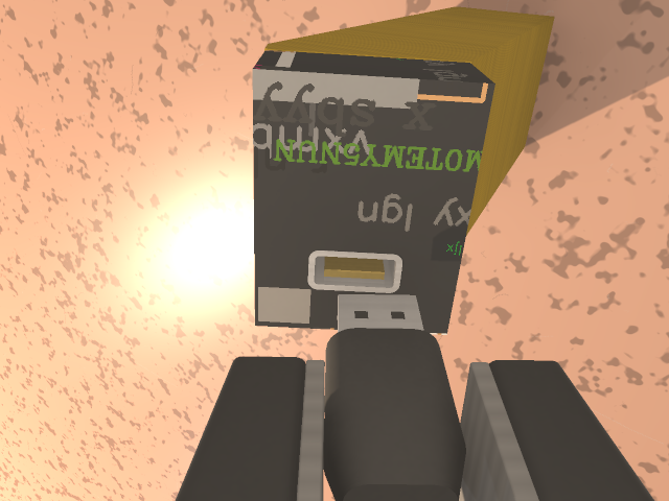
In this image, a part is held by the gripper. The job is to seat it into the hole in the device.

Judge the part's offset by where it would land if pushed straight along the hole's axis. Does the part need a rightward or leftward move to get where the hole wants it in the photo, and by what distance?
Leftward, 2.8 mm
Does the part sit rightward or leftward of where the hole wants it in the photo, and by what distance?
Rightward, 2.8 mm
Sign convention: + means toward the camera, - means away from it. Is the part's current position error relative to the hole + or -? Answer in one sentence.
The error is -.
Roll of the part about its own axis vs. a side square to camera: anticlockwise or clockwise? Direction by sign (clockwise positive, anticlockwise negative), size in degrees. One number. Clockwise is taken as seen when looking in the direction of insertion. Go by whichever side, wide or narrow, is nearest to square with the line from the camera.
+8
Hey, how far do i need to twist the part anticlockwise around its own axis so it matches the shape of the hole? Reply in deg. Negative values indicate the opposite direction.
-2
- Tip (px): (376, 305)
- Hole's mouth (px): (354, 272)
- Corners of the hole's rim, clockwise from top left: (315, 255), (396, 259), (393, 288), (313, 283)
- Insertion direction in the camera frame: [0.00, -0.47, 0.88]
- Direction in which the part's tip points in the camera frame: [0.00, -0.47, 0.88]
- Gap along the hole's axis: 3.4 mm
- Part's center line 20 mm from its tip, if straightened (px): (386, 396)
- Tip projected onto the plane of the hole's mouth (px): (374, 294)
